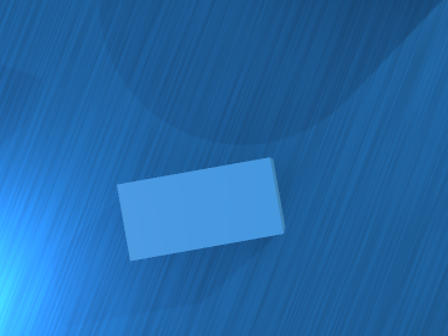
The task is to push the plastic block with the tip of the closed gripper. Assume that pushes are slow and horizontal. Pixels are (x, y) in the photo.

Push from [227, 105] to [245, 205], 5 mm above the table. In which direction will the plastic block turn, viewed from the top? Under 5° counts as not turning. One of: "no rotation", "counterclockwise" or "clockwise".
clockwise
